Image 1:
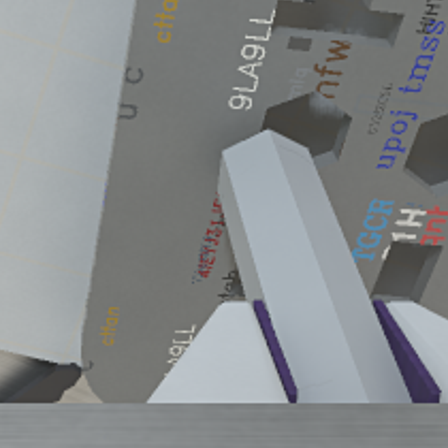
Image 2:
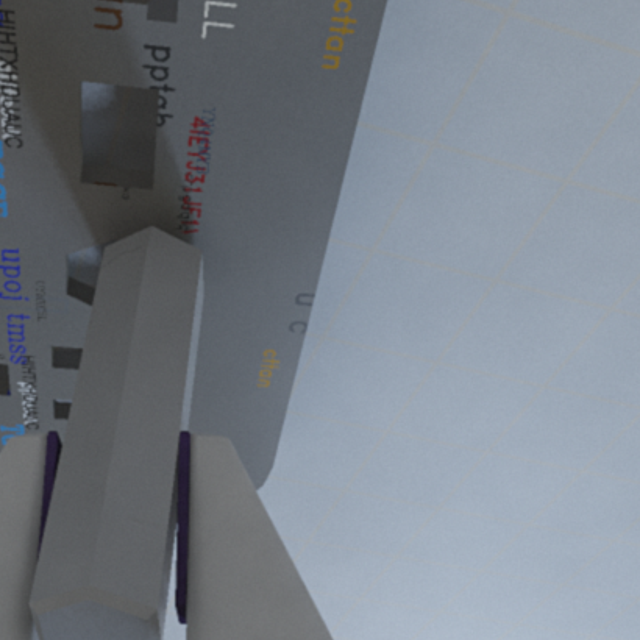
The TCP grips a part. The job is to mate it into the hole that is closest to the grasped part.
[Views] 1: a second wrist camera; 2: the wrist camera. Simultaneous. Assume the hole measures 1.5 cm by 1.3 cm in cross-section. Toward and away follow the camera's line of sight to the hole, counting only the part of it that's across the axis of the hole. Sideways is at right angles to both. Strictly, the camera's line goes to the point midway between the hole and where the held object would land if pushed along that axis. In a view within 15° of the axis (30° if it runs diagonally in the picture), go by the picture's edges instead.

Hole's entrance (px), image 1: [302, 135]
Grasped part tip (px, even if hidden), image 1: [260, 166]
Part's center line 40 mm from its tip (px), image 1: [327, 365]
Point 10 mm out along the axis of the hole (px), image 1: [316, 169]
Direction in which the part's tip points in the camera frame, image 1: [-0.05, -0.67, 0.74]
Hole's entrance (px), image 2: [113, 279]
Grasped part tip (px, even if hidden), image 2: [155, 266]
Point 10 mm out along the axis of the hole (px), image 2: [108, 334]
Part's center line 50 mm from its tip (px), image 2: [105, 572]
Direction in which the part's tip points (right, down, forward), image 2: [0.05, -0.77, 0.64]
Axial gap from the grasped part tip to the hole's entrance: 1.8 mm
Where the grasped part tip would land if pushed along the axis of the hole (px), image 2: [156, 256]
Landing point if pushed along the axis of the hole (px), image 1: [258, 160]
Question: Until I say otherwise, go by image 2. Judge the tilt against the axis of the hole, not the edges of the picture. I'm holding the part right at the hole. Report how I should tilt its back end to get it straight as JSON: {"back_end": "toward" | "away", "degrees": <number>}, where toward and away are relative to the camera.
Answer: {"back_end": "away", "degrees": 5}
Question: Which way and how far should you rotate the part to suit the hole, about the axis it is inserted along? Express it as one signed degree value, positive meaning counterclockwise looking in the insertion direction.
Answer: -7°
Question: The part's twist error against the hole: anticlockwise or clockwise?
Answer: The twist error is anticlockwise.
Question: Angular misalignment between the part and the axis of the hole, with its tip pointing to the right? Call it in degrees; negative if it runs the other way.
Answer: 4
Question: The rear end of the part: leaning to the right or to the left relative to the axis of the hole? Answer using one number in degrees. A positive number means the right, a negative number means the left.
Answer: -4
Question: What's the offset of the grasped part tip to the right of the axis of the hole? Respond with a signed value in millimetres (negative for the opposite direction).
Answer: 5.5
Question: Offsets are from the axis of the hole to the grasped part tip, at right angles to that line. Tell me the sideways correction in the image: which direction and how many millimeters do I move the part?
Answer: Left, 5.5 mm
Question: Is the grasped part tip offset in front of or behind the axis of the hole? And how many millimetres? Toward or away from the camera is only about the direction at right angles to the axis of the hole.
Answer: In front, 5.1 mm
